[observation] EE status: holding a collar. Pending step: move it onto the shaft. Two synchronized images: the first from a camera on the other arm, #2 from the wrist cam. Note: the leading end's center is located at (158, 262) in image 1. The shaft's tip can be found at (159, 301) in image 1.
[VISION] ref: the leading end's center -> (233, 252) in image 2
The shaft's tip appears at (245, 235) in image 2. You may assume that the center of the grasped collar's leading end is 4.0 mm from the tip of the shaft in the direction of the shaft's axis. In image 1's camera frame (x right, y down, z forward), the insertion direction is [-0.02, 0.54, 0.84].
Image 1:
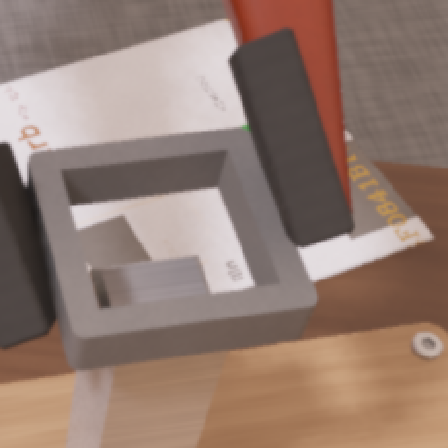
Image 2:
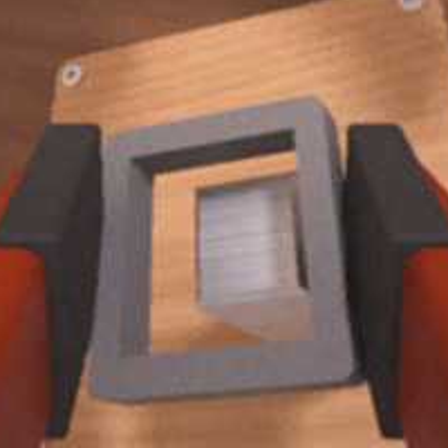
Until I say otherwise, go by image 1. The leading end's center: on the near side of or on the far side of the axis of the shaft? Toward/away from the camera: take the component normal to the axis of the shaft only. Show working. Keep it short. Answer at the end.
Image 1: leading end at (158, 262), shaft at (159, 301)
Image 2: leading end at (233, 252), shaft at (245, 235)
Let g be the gap along the axis, d the offset away from image 1's camera, and s the offset to the right in image 1
s ≈ -1.1 mm
In image 1 it looks 4.5 mm out along the axis: 0.61 g + 0.79 d + 0.01 s = 4.5
In image 2 it looks 2.2 mm across the axis (down is positive): 0.97 d + 0.23 s = 2.2
Solving: g = 4.1 mm, d = 2.5 mm
So: Far side
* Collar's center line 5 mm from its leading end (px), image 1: (164, 235)
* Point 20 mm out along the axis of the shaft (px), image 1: (185, 188)
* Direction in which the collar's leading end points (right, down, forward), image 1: [-0.01, 0.54, 0.84]
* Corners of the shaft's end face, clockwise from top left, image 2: (199, 192), (288, 177), (297, 284), (200, 296)
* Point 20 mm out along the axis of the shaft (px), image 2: (174, 185)
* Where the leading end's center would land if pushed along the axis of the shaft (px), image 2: (246, 260)
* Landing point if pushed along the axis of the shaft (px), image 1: (154, 283)
